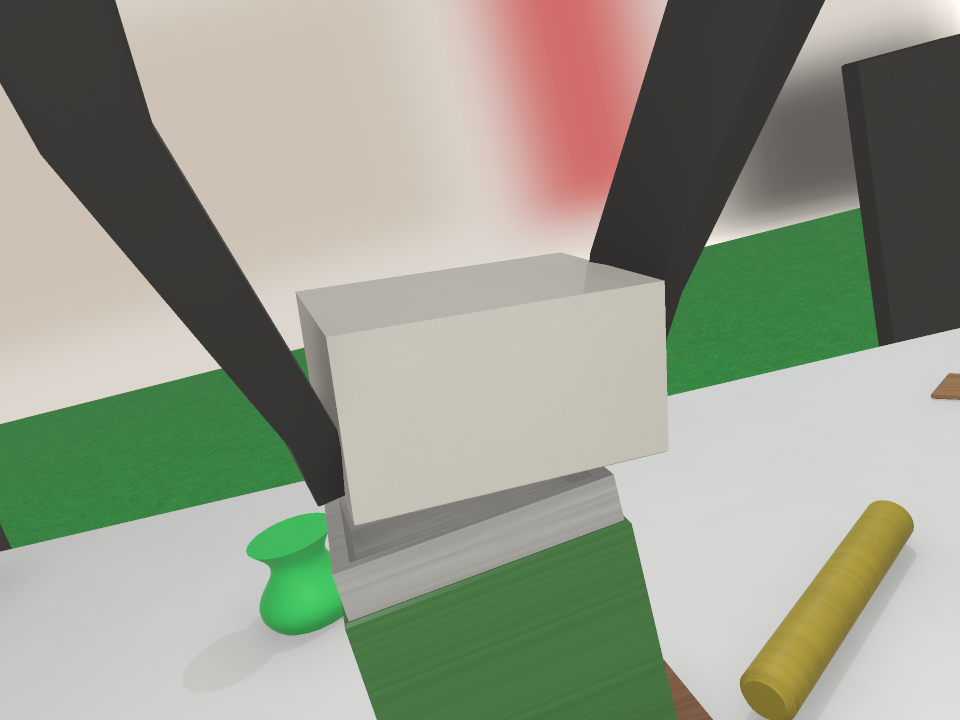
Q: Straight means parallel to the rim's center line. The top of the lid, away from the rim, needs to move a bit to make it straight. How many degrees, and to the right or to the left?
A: 9.3° to the left

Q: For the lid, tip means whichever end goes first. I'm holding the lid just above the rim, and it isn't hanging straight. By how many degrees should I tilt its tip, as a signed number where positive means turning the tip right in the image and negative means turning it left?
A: 9.3°

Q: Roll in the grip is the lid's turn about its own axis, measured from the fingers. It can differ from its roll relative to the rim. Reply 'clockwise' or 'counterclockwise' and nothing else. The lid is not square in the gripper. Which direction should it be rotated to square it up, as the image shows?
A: counterclockwise

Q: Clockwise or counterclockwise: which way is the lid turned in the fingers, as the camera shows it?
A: clockwise

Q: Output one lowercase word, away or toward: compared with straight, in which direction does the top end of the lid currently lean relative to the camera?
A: toward

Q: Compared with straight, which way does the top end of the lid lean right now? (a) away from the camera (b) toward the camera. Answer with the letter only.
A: b

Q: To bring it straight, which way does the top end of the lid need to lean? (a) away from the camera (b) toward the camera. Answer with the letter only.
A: a

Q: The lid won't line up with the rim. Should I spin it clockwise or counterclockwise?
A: Spin it 4.9° clockwise.

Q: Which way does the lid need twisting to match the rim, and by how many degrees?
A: Clockwise, 4.9°

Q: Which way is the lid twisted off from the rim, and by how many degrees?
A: Counterclockwise, 4.9°

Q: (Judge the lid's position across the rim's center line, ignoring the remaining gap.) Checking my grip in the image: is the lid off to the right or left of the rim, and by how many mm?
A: Right, 7.0 mm

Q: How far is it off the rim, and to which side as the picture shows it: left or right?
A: 7.0 mm to the right

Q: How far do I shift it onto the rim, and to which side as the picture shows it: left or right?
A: 7.0 mm to the left
